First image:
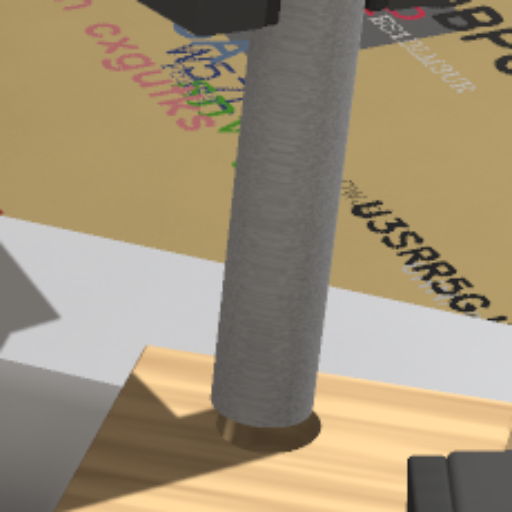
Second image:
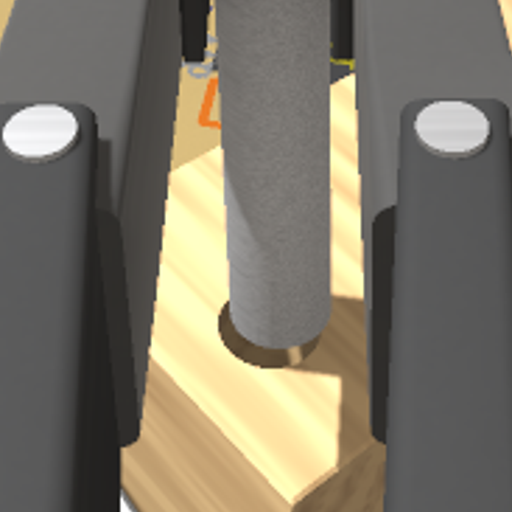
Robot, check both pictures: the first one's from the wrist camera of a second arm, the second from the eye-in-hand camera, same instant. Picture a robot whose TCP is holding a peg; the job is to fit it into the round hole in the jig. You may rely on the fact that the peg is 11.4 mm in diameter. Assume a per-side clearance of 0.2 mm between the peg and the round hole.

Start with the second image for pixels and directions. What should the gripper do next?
Tilt the peg's back end 6° right, pivoting on its tip. Shift the peg 0.0010 m left. Then slide it straight in.

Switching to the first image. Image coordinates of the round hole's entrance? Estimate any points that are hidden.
(268, 424)

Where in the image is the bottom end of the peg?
(261, 402)

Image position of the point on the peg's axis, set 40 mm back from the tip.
(301, 65)

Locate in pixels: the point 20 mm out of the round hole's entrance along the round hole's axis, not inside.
(274, 268)

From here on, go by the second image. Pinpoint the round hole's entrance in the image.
(269, 325)

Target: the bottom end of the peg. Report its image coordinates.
(280, 306)

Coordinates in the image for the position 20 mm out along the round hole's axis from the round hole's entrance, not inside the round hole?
(284, 190)

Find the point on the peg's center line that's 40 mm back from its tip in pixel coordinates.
(272, 21)

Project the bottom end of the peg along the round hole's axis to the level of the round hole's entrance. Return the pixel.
(278, 326)

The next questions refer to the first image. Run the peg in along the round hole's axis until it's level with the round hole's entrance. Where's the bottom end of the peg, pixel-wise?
(260, 426)

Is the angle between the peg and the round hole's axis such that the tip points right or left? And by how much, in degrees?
Left, 4°

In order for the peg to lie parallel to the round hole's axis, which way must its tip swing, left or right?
Right
